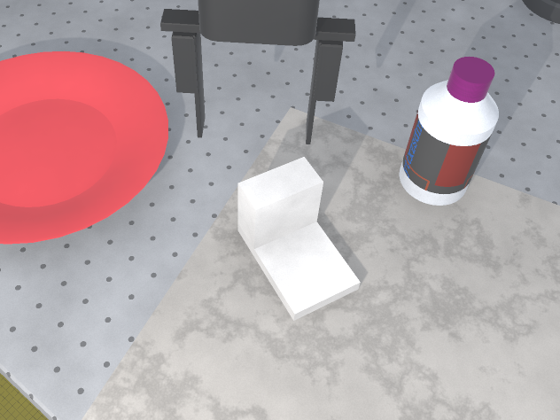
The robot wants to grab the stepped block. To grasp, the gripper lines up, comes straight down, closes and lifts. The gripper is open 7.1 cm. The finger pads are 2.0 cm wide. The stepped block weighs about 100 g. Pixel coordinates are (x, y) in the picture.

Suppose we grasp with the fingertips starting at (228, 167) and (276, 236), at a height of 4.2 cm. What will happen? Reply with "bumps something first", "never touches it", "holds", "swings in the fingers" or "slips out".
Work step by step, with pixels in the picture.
Way in: clear.
The fingers overlap it by 1.7 cm from their tips.
Width at the pads: 2.7 cm
Once gripped, the pads press on it head-on.
Weight: about 100 g
Center of mass: (286, 224), 2.4 cm horizontally from the middle of where it's gripped
The pads can hold that.
Answer: holds
